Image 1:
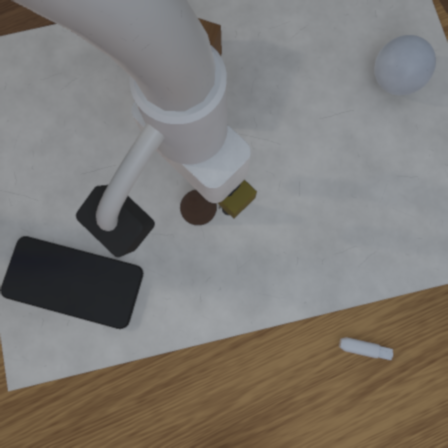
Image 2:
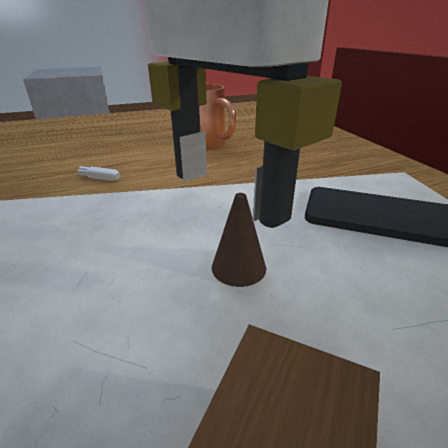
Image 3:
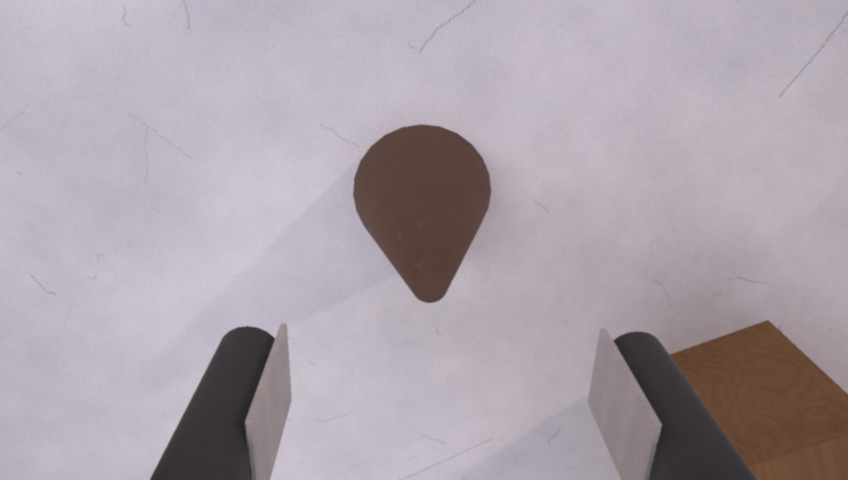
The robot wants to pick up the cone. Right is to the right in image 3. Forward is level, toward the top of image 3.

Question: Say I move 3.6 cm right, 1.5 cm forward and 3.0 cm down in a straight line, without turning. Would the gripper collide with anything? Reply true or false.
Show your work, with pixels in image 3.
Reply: Path of the gripper's tip: (442, 364) to (575, 247)
Height above the table: 7.3 cm to 4.3 cm
After 3.3 cm, a finger hits the cone at (397, 264).
Answer: true
